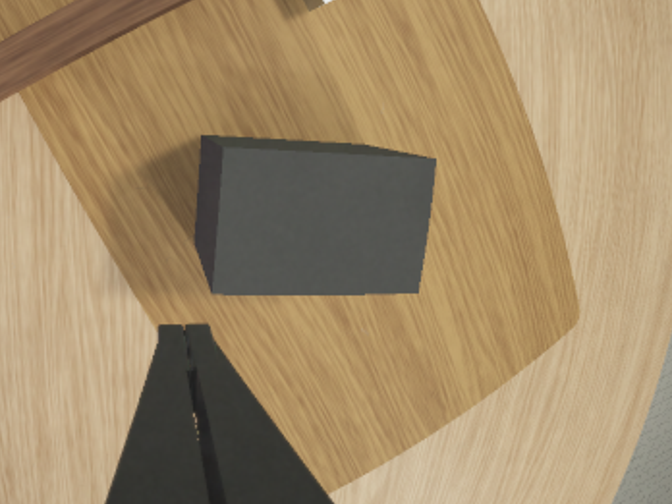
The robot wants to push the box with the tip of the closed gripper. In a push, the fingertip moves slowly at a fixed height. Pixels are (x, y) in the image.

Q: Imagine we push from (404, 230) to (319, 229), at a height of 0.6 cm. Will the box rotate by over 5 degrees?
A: Yes.
